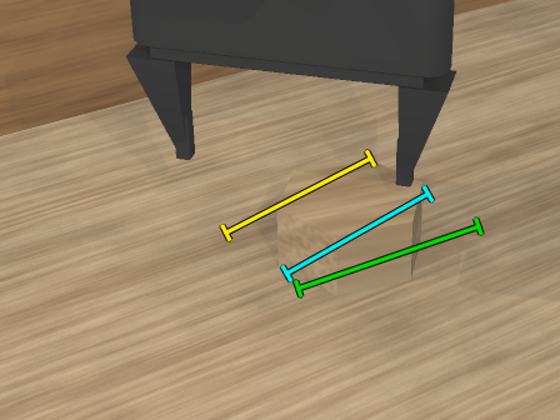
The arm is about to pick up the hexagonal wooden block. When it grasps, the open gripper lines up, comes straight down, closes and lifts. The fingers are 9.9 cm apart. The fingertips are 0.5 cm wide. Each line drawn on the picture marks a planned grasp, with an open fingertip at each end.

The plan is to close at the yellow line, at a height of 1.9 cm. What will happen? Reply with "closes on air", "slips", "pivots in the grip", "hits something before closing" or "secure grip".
slips
